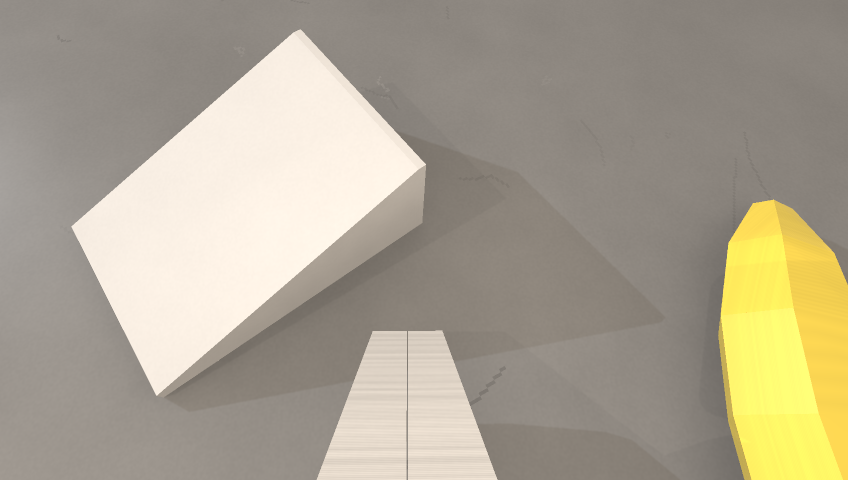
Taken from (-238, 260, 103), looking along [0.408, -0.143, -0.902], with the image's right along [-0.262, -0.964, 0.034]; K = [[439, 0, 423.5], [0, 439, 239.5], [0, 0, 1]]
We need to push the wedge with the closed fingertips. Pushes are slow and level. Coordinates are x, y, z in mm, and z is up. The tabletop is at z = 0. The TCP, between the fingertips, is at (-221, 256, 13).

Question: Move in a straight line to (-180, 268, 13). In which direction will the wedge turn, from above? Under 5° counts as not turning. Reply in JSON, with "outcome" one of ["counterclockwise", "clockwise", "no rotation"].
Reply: {"outcome": "counterclockwise"}
